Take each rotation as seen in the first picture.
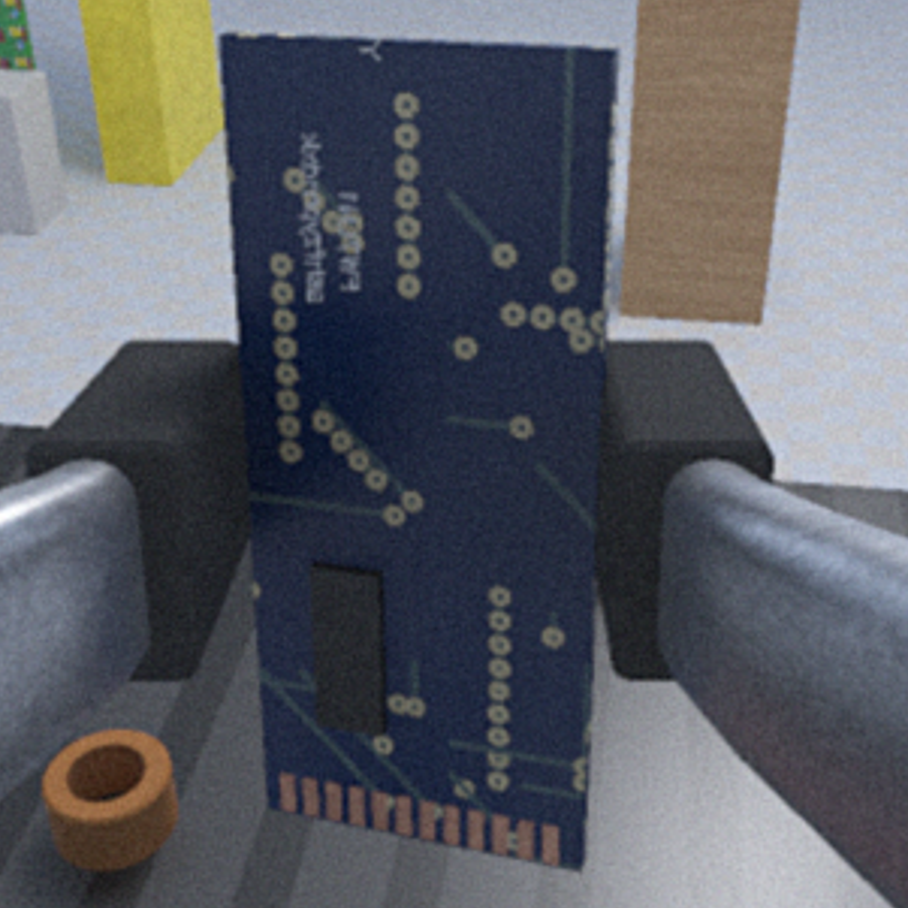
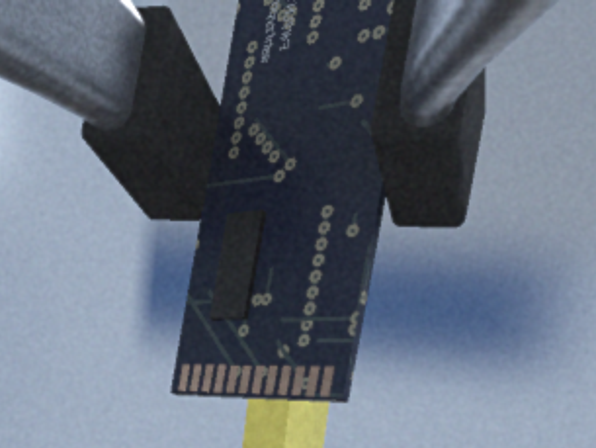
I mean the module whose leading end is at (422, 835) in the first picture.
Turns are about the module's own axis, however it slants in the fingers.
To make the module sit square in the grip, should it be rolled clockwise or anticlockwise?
Anticlockwise
